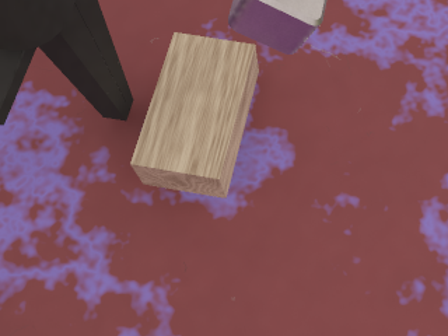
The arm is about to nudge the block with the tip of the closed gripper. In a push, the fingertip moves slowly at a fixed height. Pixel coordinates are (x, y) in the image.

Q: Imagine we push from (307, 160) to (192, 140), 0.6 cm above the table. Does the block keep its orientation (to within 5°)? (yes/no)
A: no
